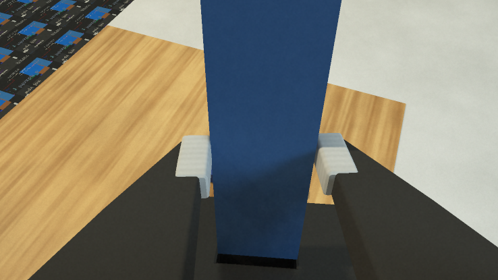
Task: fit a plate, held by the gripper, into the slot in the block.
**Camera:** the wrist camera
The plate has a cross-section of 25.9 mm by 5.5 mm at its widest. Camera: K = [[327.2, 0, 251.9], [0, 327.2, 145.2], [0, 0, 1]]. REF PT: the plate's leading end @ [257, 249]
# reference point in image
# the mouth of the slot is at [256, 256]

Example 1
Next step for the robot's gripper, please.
It's lined up and straight, so push it straight in.
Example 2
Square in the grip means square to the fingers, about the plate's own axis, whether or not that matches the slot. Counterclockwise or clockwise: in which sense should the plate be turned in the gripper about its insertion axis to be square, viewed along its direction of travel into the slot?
Counterclockwise
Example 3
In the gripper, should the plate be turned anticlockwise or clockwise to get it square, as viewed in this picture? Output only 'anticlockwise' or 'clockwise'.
anticlockwise
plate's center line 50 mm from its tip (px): [264, 122]
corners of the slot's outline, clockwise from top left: [218, 245], [296, 250], [296, 267], [215, 261]
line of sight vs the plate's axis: 36°
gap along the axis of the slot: 4.0 mm
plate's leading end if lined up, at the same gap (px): [257, 248]
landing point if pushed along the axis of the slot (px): [257, 257]
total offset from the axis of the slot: 0.5 mm
